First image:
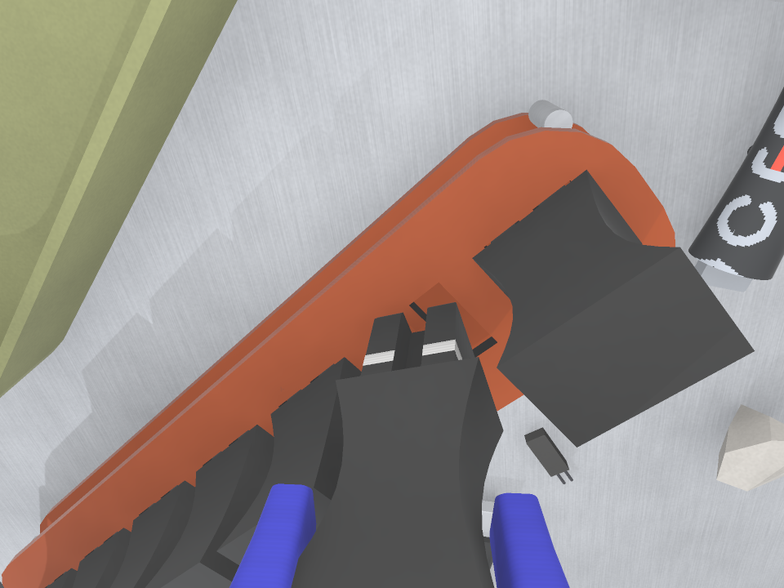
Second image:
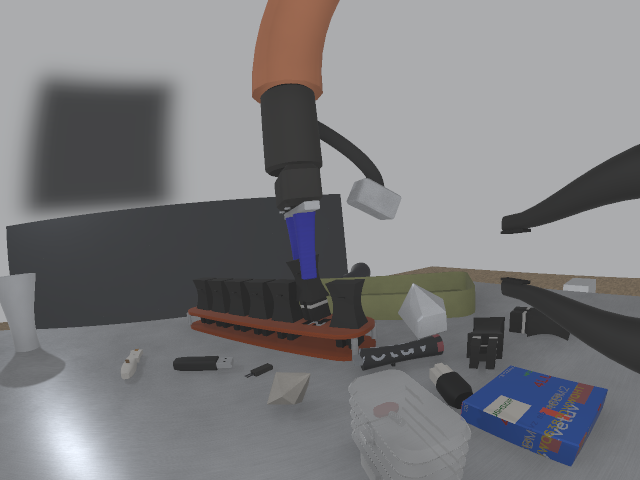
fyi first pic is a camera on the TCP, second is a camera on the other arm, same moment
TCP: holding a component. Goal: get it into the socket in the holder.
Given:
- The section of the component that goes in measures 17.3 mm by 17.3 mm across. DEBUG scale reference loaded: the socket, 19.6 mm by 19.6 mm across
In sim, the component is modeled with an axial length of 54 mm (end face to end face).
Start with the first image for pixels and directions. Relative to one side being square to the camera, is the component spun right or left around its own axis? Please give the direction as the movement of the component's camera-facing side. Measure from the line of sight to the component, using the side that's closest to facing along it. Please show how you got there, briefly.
Across its tip, its midline runs from (391, 346) to (465, 332)
Square to the camera, that would run from (388, 335) to (466, 343)
So it's rolled about 22° left
Answer: left

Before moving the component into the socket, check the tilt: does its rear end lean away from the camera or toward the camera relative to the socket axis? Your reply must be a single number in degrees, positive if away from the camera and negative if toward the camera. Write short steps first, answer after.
If it were straight, the component would be seen about 34° from end-on
It's seen about 42° from end-on
Its rear end leans 42 - 34 = 8° away from the camera, so its tip points toward the camera
Answer: 8

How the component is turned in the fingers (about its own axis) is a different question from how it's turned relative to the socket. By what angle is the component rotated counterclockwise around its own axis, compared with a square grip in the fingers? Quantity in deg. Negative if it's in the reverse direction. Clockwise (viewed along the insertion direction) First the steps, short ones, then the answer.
Across its tip, its midline runs from (391, 346) to (465, 332)
Square in the fingers, that would run from (388, 336) to (466, 343)
So it's rolled about 20° counterclockwise
Answer: 20

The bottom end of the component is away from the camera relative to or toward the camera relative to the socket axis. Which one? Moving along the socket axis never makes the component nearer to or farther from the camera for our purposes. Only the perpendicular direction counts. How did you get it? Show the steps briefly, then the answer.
The first image: tip at (427, 339), socket at (433, 338)
The second image: tip at (317, 317), socket at (316, 321)
Let g be the gap along the axis, d the offset away from the first image's camera, and s the offset to the right in the first image
s ≈ -1.4 mm
In the first image it looks 0.1 mm out along the axis: 0.55 g + 0.83 d + 0.01 s = 0.1
In the second image it looks 3.3 mm out along the axis: 0.96 g - 0.08 d - 0.28 s = 3.3
Solving: g = 2.9 mm, d = -1.8 mm
Answer: toward

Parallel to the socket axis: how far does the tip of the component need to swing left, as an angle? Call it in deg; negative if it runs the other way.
5

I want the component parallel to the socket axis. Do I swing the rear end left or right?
right

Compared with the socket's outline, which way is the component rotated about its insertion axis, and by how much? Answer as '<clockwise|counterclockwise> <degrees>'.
clockwise 24

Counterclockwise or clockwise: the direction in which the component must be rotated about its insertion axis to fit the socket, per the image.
counterclockwise

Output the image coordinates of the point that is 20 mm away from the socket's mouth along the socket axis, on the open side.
(436, 400)

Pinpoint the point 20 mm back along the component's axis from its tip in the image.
(419, 414)

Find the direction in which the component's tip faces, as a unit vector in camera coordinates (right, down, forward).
[0.13, -0.59, 0.80]

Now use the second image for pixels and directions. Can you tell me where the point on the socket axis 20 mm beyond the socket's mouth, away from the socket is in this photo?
(314, 299)

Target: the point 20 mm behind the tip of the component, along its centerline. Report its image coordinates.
(311, 296)

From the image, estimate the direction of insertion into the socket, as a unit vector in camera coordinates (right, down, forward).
[0.10, 0.99, 0.02]

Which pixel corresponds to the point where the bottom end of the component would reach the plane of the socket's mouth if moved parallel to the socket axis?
(318, 320)

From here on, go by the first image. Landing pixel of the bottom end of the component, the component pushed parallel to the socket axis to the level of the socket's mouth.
(427, 332)

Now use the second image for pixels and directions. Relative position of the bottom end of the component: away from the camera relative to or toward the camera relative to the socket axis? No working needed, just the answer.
away

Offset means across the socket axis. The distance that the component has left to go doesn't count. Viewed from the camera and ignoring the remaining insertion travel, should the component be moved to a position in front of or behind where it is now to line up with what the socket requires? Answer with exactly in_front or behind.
in_front
